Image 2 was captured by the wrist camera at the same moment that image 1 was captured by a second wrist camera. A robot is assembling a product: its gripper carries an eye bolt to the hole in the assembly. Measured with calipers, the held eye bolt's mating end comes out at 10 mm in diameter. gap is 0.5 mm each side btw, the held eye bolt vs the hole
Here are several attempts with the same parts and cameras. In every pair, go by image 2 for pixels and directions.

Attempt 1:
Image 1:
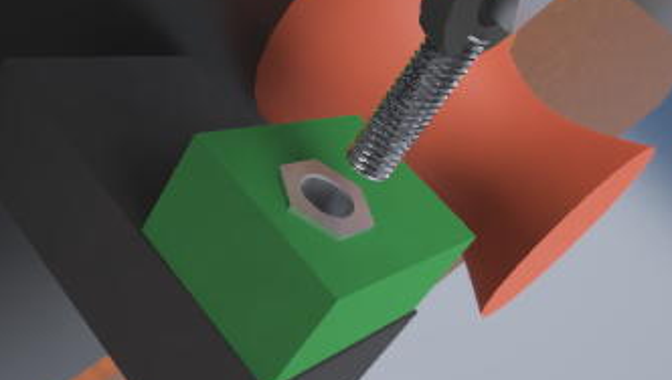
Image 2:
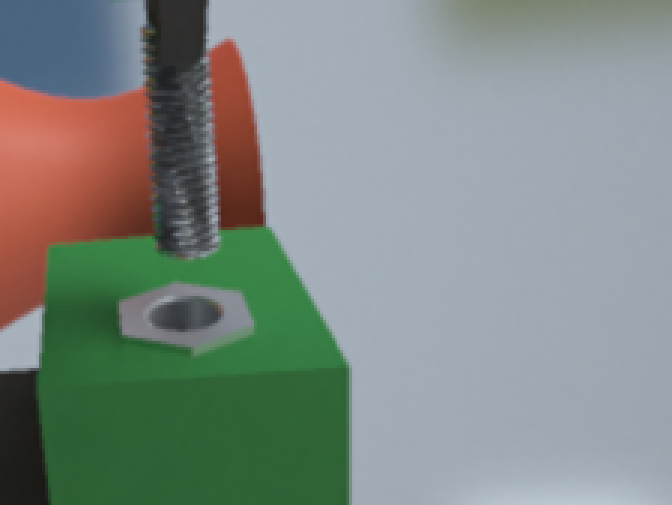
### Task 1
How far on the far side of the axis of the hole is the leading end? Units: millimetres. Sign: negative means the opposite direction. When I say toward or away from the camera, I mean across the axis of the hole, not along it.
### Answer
3.8

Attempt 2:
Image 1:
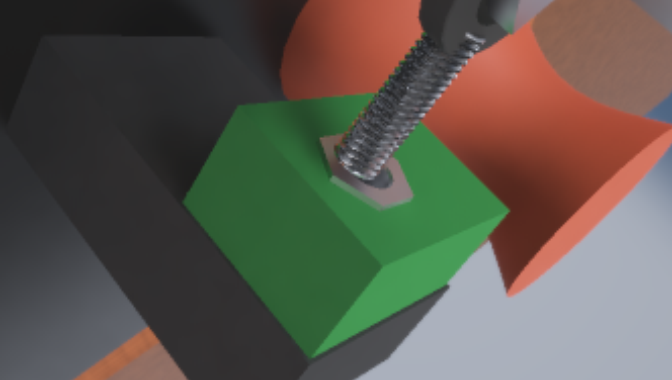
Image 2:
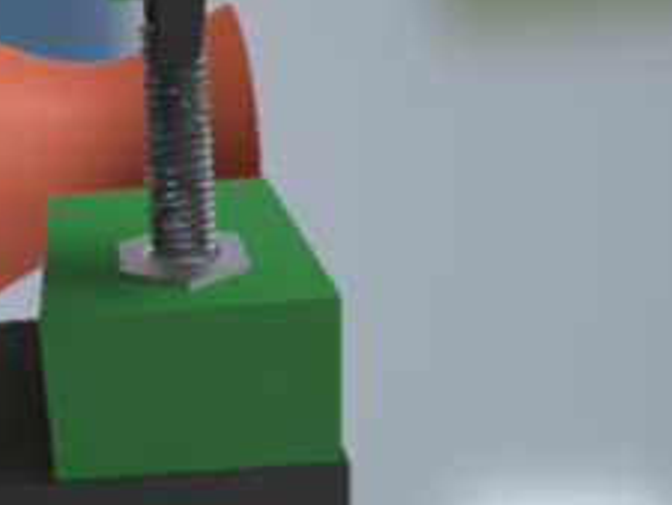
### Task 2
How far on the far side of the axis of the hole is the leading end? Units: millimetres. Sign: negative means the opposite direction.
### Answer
-5.7

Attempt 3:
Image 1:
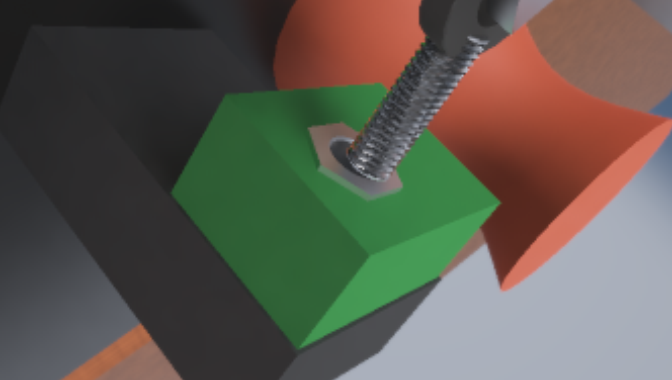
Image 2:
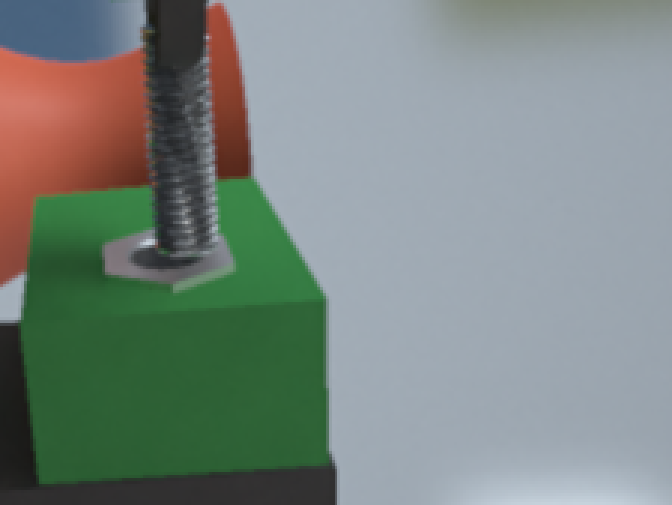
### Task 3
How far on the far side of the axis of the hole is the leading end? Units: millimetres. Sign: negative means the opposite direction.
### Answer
-0.1

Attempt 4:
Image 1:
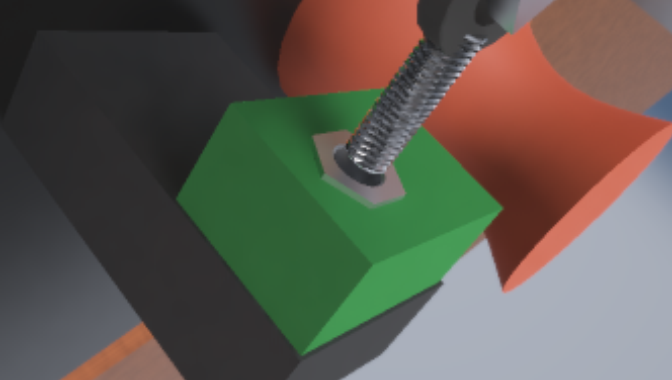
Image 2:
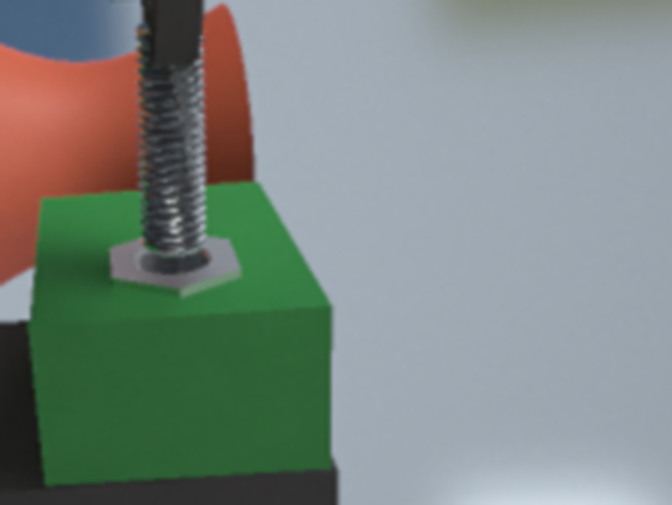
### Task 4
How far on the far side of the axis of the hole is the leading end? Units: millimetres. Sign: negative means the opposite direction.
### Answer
-0.1

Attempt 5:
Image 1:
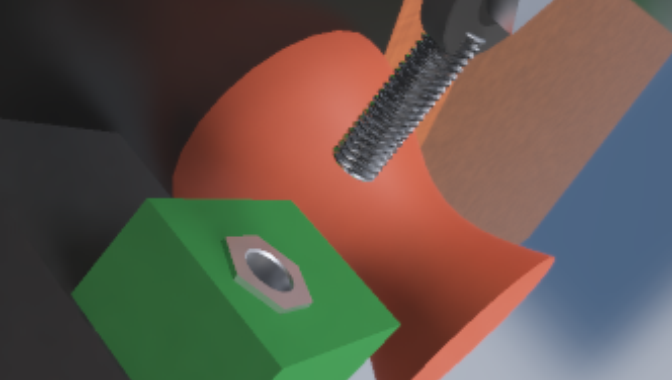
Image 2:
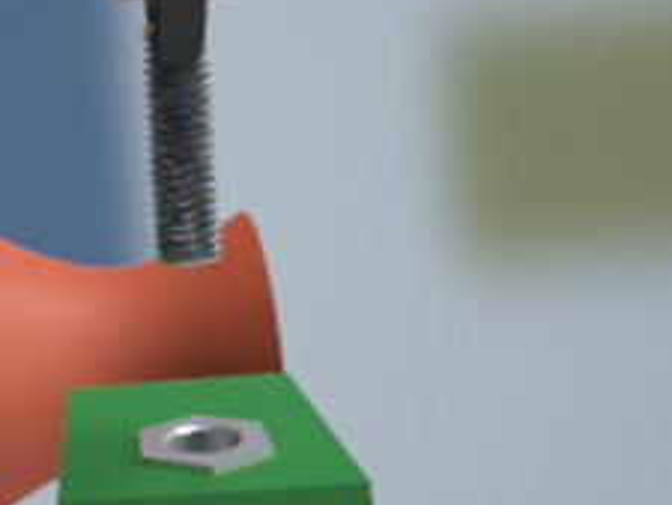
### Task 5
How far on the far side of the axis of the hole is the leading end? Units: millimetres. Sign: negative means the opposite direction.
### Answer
-2.7
